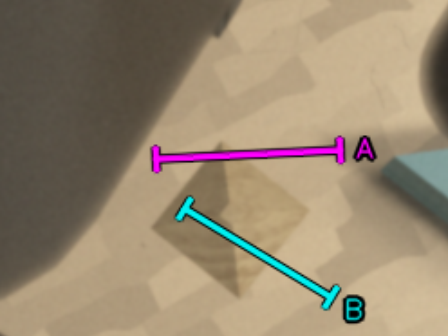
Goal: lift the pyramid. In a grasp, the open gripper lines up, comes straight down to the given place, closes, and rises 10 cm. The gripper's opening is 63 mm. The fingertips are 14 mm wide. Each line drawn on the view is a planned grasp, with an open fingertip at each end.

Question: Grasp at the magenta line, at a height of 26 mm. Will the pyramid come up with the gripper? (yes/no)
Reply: no
